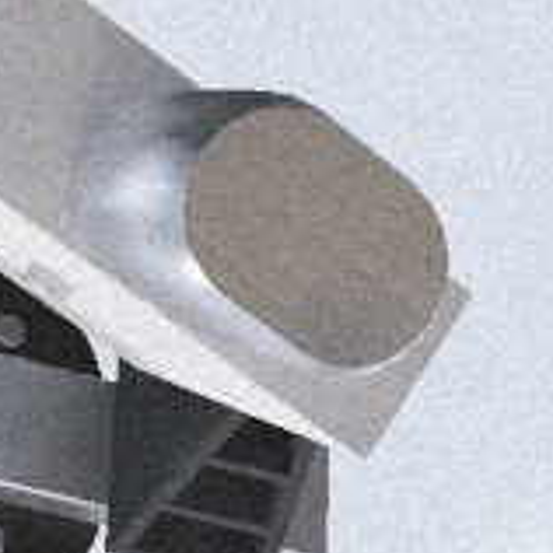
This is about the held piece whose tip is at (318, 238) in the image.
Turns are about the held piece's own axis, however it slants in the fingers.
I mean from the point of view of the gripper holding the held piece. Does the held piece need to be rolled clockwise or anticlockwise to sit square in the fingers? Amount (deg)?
19.1° clockwise

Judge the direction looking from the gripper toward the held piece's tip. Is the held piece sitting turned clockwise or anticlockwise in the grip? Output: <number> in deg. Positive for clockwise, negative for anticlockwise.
-19.1

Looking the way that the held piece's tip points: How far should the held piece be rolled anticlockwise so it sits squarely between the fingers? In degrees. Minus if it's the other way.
-19.1
